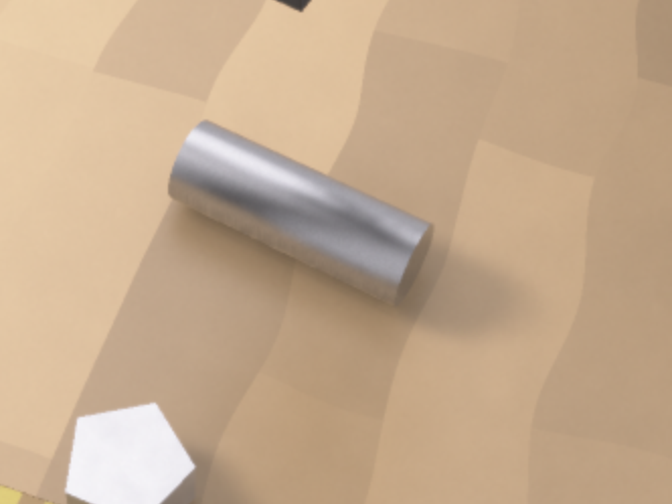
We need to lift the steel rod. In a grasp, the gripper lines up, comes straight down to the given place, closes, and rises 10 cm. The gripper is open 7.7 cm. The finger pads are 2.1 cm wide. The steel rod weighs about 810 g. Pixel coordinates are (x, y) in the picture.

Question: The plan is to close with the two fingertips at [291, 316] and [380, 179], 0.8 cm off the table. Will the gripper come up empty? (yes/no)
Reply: no
